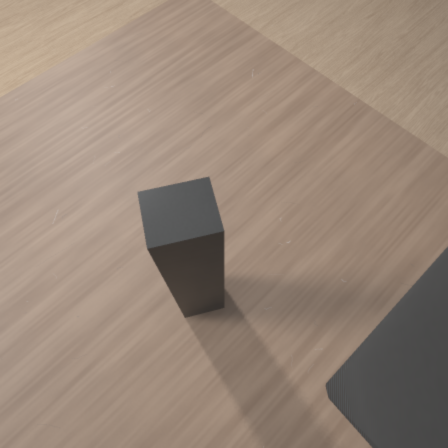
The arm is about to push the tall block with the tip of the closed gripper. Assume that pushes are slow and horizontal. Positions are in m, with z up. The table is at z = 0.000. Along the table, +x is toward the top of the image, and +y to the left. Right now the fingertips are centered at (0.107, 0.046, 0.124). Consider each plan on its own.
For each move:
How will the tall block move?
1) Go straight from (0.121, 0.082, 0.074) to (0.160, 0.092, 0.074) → It starts to tip over.
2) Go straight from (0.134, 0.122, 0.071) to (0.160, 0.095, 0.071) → It starts to tip over.
